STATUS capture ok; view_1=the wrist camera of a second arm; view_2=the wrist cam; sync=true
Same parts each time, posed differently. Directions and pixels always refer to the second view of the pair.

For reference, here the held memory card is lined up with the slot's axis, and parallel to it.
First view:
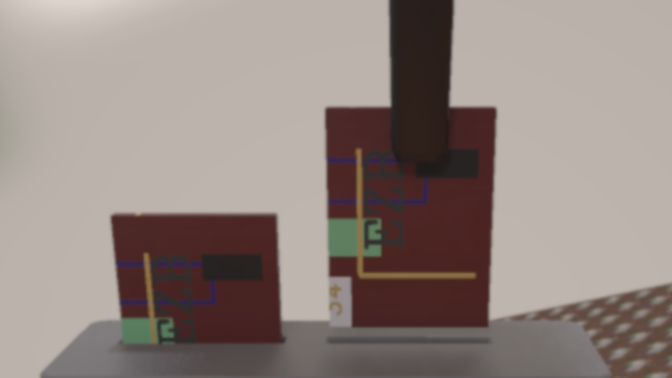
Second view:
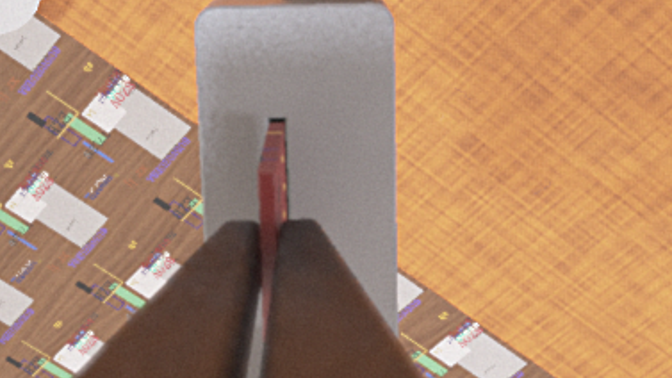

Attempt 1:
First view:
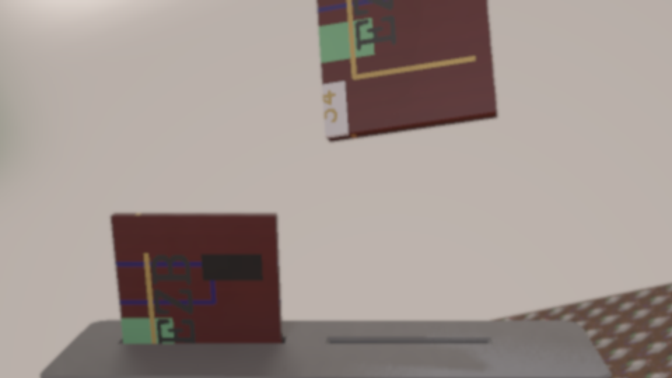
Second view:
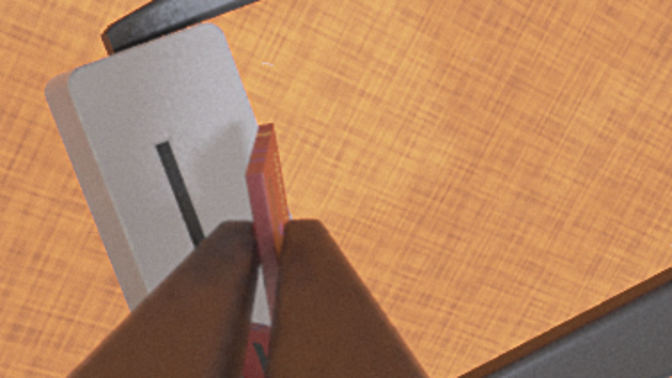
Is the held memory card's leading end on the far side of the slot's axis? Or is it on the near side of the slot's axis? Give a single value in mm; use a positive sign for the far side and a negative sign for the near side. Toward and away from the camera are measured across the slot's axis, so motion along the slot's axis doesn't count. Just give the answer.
+2.4
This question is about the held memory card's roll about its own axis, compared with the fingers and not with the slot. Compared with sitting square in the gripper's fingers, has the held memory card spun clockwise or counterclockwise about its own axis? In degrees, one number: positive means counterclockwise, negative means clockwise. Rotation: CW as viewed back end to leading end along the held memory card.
+8
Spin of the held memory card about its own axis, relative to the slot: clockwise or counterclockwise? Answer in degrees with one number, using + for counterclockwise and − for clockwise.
-10
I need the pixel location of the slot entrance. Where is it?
(189, 212)
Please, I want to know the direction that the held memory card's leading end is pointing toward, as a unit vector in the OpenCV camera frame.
[-0.04, -0.23, 0.97]
